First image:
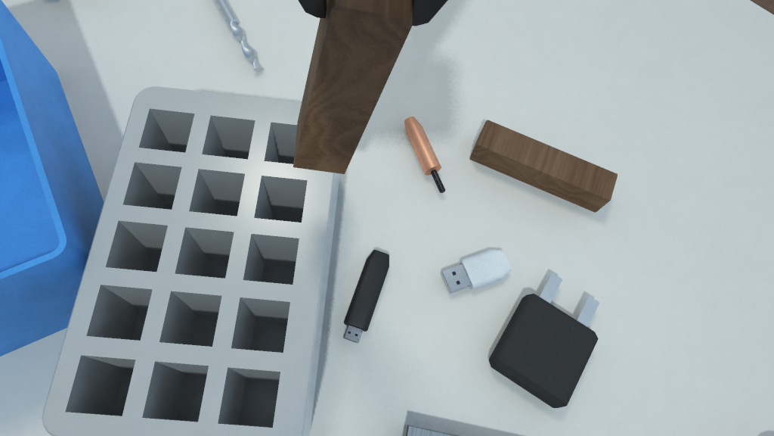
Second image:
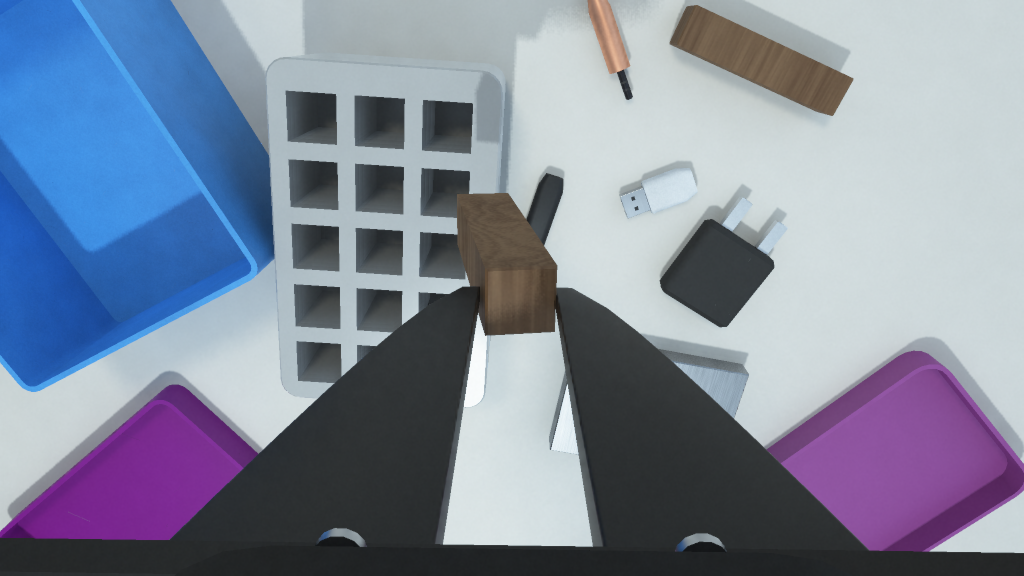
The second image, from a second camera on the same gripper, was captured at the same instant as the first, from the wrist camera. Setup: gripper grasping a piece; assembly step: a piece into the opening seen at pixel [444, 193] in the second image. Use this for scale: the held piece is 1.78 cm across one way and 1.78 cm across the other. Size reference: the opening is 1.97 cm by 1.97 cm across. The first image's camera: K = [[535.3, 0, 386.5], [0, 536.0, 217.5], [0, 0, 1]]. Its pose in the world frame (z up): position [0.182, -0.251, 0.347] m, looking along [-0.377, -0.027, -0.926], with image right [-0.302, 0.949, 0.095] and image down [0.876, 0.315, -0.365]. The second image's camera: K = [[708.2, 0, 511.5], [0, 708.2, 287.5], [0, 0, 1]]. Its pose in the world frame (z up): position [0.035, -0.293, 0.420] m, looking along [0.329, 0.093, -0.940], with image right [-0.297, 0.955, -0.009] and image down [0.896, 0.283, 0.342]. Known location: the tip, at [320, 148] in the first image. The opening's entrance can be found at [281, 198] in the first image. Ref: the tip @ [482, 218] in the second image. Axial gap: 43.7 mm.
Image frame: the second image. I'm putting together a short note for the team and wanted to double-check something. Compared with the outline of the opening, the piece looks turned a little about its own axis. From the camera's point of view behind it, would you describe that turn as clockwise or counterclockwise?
Counterclockwise
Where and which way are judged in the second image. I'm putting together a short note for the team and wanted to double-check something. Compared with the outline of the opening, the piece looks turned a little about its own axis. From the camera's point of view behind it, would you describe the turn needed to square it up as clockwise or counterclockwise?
Clockwise
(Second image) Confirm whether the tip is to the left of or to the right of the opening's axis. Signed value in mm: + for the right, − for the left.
17.4
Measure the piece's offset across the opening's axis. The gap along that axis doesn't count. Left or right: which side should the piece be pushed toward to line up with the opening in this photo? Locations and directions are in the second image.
left
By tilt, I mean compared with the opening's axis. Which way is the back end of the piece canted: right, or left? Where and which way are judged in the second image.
It's canted right.
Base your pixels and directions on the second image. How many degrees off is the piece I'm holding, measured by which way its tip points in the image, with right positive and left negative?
-10°
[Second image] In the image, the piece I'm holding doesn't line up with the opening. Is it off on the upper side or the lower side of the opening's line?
upper
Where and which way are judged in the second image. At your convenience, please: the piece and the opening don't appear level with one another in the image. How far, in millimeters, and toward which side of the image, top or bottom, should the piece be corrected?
Toward the bottom, 1.0 mm
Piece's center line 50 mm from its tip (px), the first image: [348, 63]
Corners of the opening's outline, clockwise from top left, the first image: [261, 175], [307, 180], [301, 222], [254, 217]
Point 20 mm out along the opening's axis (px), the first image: [276, 178]
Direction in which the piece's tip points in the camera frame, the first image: [-0.26, 0.34, 0.90]
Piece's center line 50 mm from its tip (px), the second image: [503, 263]
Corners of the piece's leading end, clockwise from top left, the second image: [458, 195], [506, 194], [505, 240], [459, 241]
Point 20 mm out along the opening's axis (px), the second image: [439, 205]
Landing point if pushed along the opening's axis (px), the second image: [487, 191]
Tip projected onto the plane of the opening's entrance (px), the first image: [322, 198]
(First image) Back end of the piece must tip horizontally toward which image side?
Left
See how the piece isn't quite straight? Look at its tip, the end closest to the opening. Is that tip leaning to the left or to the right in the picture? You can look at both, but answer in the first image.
Left
